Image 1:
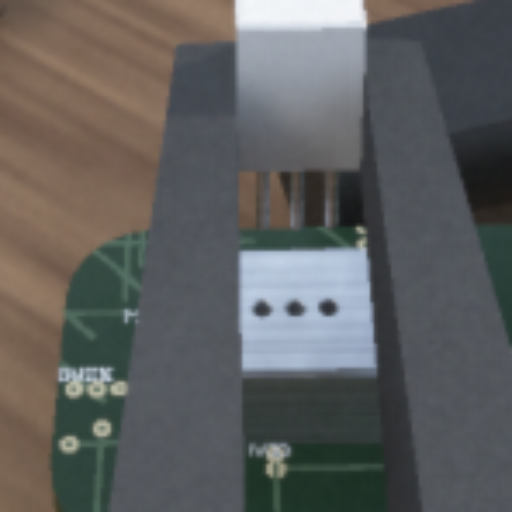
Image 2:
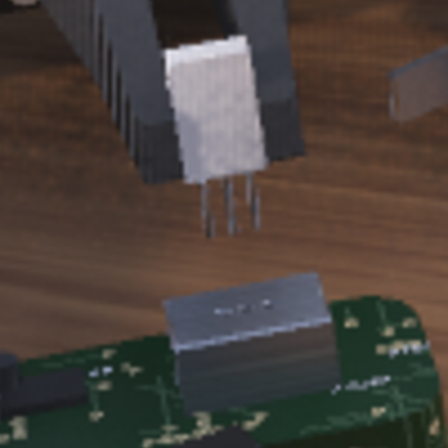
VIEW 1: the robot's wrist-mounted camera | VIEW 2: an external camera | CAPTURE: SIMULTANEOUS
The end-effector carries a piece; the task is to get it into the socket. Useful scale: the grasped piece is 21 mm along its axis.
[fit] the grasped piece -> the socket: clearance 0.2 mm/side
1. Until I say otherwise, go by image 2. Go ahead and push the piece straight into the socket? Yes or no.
Yes. It's lined up and straight, so guide it straight in.

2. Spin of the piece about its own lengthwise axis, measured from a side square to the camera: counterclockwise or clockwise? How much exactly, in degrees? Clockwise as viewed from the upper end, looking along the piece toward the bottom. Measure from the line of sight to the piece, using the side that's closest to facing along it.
Can't tell exactly from this view: somewhere between 26 deg clockwise and 10 deg counterclockwise. A closer look or another angle would help.
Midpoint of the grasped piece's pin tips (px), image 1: (297, 224)
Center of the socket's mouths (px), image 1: (295, 307)
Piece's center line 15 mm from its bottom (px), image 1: (299, 73)
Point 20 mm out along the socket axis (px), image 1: (299, 116)
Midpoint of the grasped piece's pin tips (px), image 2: (234, 232)
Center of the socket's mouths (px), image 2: (246, 308)
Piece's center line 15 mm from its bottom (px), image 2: (214, 102)
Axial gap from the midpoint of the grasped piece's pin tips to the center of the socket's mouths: 9.0 mm
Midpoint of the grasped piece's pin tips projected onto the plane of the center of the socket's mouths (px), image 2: (246, 308)
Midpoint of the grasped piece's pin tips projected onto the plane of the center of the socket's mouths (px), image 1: (295, 306)
